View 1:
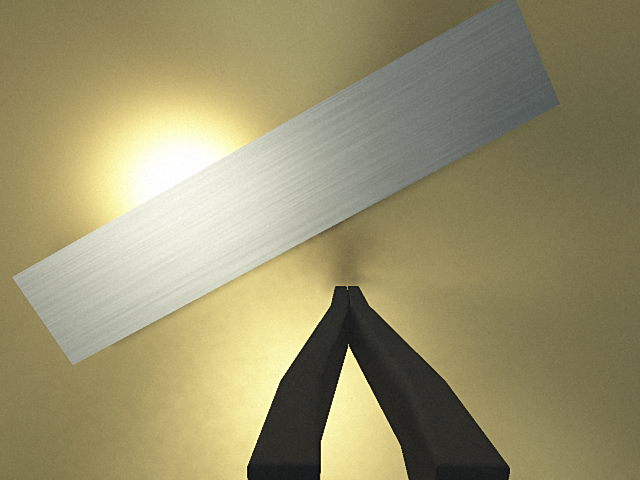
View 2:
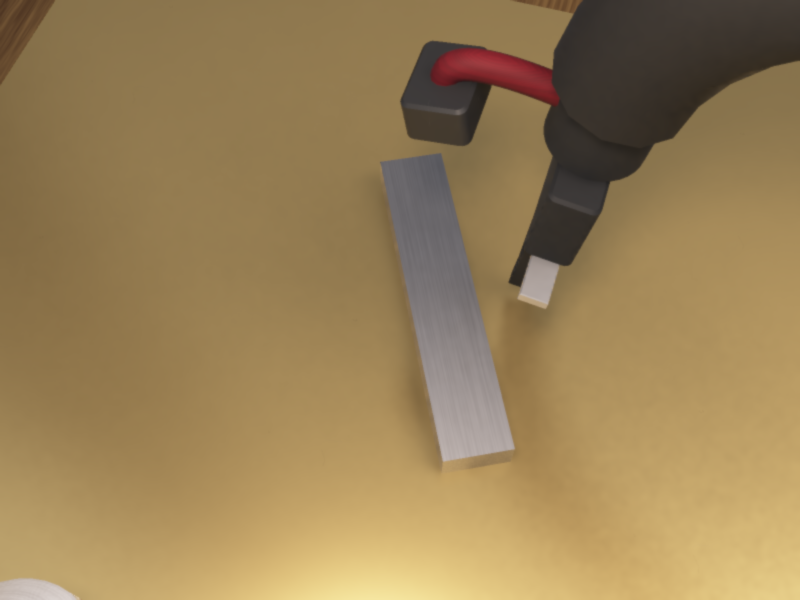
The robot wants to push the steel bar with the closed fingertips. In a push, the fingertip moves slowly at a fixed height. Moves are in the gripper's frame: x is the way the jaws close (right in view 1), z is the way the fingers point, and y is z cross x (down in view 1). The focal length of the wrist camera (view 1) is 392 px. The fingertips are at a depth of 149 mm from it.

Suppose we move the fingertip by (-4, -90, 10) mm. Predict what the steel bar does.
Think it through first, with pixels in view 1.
The push goes from (346, 306) to (338, 52).
In view 1, it goes mostly up.
The center of mass is at (278, 192).
The push's line passes right of the center of mass.
Pushing up, right of the center of mass, turns it counterclockwise.
Answer: It slides, and turns counterclockwise by about 30° (seen from above).
